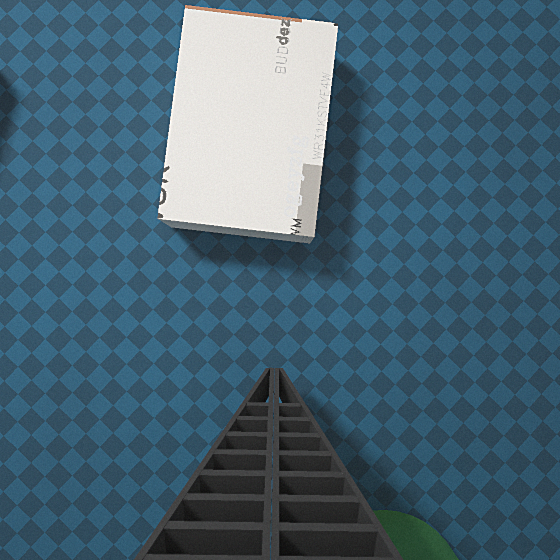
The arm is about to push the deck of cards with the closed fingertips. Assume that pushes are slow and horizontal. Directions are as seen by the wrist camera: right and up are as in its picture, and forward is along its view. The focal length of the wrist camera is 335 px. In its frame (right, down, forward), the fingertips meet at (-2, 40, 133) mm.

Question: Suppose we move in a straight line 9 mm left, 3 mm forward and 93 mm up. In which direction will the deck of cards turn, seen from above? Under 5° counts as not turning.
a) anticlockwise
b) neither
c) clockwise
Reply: b

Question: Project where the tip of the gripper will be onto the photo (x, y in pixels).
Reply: (251, 149)

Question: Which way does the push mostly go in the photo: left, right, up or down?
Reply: up

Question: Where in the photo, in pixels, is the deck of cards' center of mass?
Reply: (250, 130)

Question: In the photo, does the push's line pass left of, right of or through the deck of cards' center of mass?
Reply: Through it
